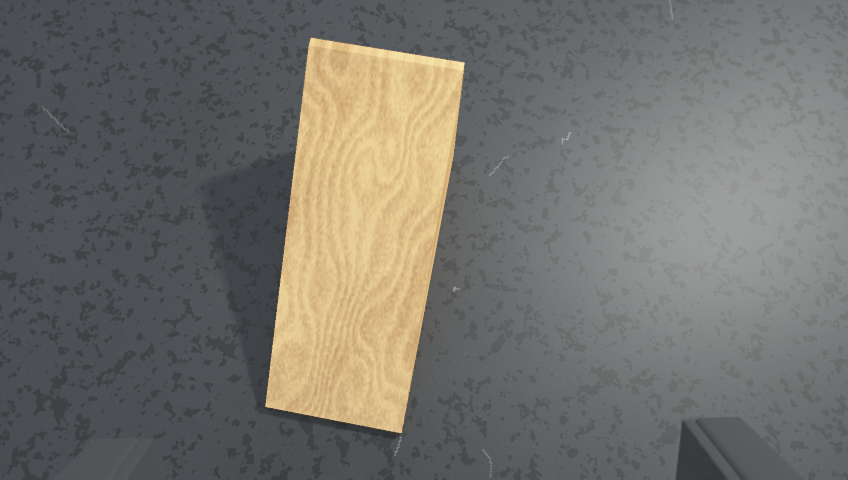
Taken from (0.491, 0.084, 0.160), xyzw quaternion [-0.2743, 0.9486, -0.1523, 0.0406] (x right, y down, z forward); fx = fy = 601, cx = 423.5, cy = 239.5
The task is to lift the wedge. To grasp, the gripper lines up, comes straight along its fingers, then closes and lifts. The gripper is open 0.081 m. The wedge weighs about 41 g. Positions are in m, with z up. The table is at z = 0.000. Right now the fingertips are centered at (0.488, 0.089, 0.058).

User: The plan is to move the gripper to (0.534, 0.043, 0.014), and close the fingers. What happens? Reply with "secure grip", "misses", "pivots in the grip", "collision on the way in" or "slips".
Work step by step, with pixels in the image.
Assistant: Open fingertips: (209, 209) and (520, 200)
Their height above the table: 0.014 m
Way in: clear.
The fingers overlap it by 0.019 m from their tips.
Width at the pads: 0.039 m
Once gripped, the pads press on it head-on.
Weight: about 41 g
Center of mass: (371, 213)
The pads can hold that.
Answer: secure grip

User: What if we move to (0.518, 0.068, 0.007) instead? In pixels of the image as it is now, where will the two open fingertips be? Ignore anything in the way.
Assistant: (207, 326) and (524, 315)

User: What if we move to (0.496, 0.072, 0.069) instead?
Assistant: (165, 353) and (706, 336)
